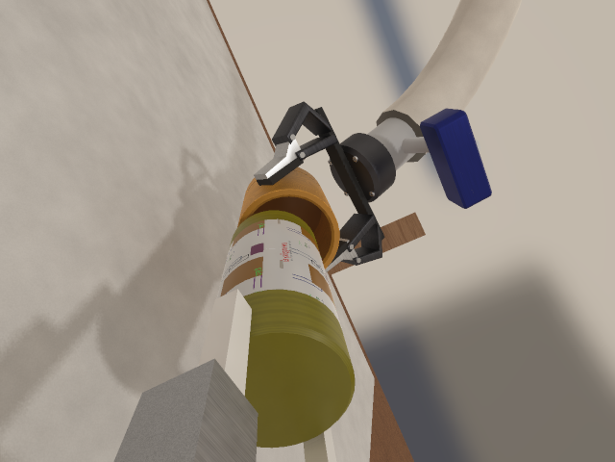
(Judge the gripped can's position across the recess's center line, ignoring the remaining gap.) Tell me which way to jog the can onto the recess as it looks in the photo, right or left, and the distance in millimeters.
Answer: Right, 11.3 millimeters
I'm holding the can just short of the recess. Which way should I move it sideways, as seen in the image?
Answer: Right.
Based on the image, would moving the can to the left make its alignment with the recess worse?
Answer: Yes
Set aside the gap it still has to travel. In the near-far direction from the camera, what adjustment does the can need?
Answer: Move it nearer the camera.
